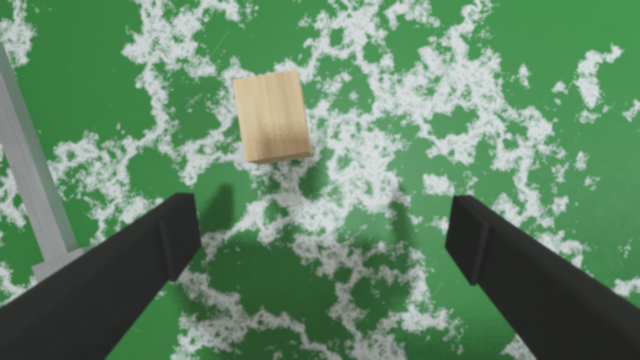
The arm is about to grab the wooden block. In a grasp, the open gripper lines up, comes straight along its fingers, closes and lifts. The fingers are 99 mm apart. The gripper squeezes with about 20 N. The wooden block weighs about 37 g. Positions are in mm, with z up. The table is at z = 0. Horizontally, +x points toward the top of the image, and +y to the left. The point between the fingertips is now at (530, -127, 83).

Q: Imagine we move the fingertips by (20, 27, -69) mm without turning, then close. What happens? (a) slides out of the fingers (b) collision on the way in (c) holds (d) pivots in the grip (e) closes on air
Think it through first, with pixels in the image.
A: Open fingertips: (201, 173) and (358, 174)
Their height above the table: 14 mm
Way in: clear.
The fingers overlap it by 13 mm from their tips.
They meet a corner or a slope.
That's too steep for friction to hold.
Answer: a

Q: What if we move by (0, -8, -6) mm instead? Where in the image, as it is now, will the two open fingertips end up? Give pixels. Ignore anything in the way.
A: (223, 217) and (462, 220)

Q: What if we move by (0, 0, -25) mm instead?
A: (220, 212) and (426, 214)
